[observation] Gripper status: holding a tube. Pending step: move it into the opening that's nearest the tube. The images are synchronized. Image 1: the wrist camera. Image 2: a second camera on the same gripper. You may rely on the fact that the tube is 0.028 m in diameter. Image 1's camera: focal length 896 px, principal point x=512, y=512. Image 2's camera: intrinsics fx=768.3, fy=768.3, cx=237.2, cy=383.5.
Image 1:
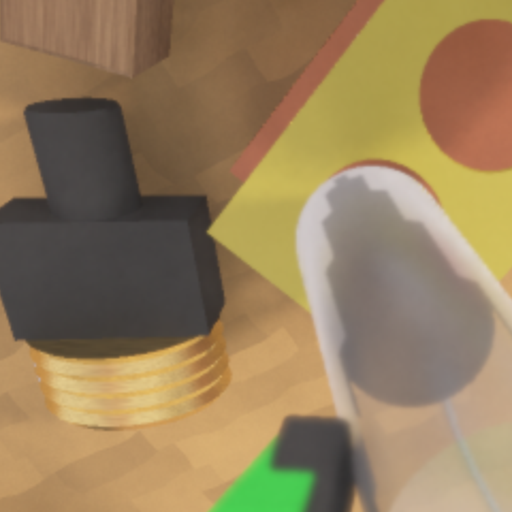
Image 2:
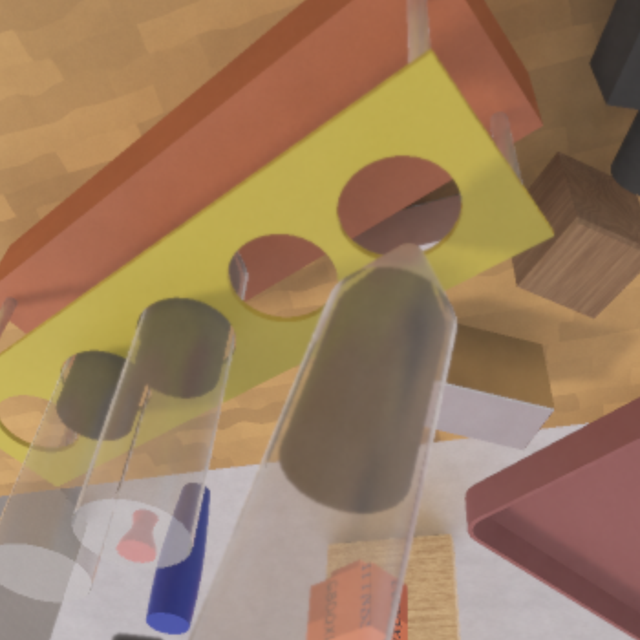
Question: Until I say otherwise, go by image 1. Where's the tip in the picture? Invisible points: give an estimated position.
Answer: x=355, y=208

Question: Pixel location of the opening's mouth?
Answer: x=379, y=228

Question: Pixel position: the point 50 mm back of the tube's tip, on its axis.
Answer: x=396, y=291

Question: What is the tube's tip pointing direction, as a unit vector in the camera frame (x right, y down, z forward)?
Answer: [-0.27, -0.54, 0.80]

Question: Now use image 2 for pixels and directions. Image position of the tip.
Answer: x=409, y=256

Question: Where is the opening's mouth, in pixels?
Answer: x=398, y=211

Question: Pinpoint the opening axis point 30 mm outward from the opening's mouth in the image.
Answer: x=399, y=291

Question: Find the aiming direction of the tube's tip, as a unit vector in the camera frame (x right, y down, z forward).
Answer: [0.32, -0.67, 0.67]

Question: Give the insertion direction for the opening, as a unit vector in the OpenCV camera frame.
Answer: [0.14, -0.71, 0.69]

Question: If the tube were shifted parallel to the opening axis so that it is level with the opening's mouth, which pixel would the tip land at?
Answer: x=409, y=236

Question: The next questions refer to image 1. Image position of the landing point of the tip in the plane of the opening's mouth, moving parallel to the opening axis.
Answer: x=357, y=198

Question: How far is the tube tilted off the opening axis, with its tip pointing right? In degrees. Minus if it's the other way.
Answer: -11

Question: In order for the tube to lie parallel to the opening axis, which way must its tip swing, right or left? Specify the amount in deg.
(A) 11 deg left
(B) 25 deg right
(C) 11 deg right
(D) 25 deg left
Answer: C

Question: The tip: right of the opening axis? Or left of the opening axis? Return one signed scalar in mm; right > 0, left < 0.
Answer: -5.7

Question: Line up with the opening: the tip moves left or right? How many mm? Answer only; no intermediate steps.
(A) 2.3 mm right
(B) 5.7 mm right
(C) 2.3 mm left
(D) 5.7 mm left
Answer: B

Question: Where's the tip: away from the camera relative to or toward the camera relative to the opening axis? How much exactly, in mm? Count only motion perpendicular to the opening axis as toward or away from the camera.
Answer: Toward, 5.3 mm
